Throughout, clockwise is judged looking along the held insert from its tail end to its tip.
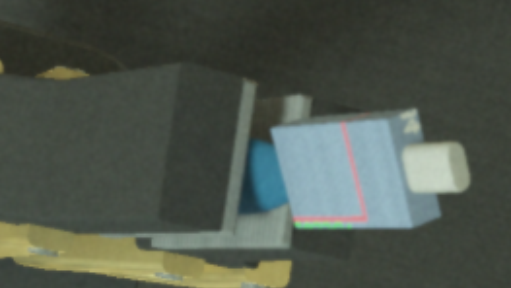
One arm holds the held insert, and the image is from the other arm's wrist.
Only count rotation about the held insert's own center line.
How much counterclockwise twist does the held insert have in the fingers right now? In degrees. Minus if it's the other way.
-28
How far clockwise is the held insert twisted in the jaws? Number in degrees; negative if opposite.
28
